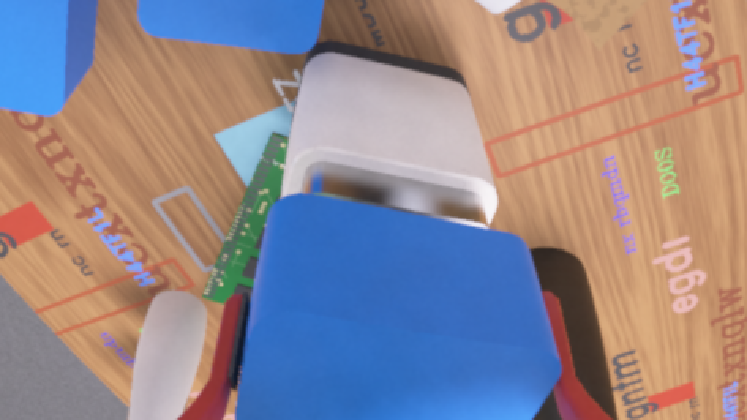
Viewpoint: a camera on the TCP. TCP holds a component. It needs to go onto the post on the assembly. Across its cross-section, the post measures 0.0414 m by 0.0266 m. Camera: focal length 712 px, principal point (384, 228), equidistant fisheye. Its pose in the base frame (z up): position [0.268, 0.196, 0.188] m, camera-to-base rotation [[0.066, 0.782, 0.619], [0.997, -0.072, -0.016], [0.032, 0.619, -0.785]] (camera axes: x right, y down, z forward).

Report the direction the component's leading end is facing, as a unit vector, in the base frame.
[0.00, 0.00, -1.00]

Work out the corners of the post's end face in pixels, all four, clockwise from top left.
(305, 188), (496, 226), (456, 313), (282, 283)

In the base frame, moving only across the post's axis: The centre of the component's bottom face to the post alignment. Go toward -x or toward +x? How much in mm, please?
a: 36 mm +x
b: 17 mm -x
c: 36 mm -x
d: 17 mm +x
d

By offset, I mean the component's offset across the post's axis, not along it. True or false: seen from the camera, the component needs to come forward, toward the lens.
False

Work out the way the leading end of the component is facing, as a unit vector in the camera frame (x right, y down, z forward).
[-0.03, -0.62, 0.78]

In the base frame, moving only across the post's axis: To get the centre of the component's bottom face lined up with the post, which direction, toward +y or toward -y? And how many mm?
0 mm

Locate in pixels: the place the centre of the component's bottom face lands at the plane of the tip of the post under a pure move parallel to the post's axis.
(383, 192)

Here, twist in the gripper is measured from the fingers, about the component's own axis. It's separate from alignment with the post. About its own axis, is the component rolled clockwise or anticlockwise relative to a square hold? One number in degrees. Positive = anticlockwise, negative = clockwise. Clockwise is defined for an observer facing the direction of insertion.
-16

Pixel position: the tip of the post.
(386, 256)

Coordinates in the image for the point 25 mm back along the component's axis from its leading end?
(393, 393)

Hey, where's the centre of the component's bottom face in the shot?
(387, 280)

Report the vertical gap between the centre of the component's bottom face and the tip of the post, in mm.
26 mm

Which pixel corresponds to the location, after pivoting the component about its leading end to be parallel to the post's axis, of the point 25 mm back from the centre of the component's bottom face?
(393, 392)
